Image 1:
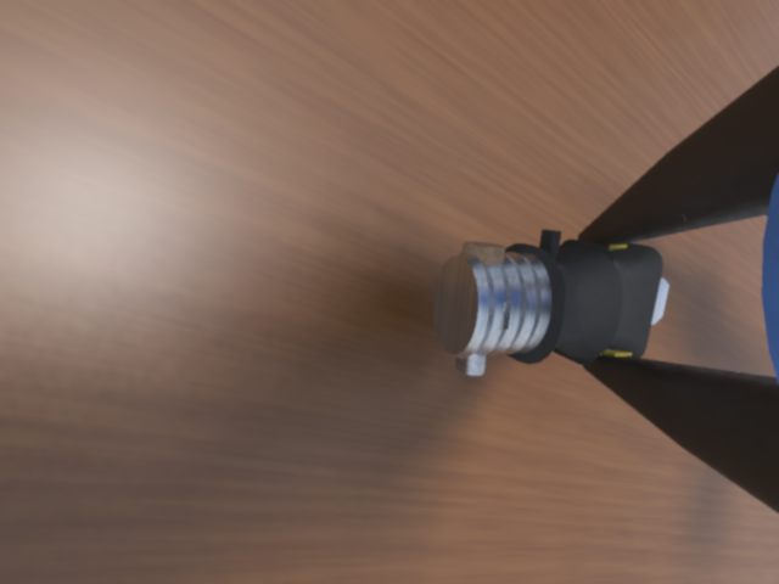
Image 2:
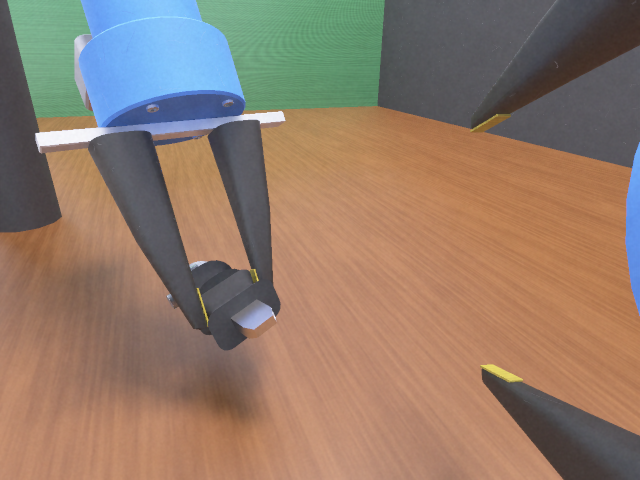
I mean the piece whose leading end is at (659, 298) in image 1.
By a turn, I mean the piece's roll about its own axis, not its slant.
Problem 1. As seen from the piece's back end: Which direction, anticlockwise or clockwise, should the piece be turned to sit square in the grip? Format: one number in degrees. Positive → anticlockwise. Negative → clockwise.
16
